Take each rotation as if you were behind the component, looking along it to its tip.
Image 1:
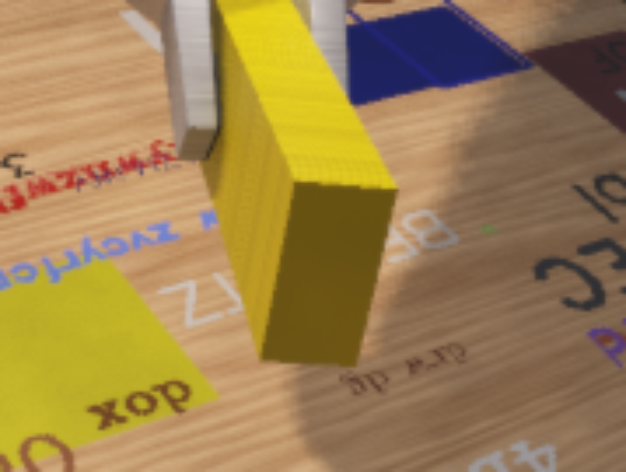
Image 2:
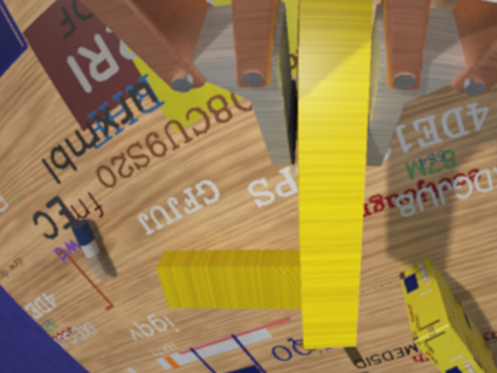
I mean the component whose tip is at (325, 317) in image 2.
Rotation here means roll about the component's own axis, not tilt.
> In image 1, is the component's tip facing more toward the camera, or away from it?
toward

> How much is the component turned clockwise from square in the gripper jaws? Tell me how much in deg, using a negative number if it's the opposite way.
-5
